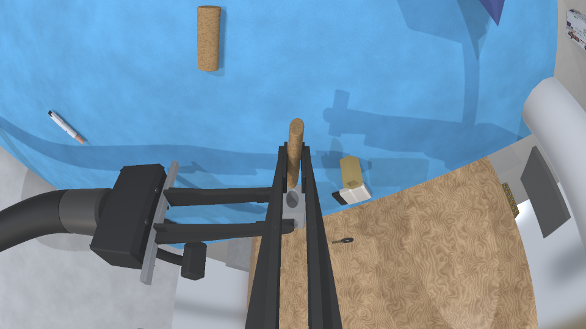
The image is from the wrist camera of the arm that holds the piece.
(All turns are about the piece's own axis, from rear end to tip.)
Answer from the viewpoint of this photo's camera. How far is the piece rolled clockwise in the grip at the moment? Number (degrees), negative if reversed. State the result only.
6.5
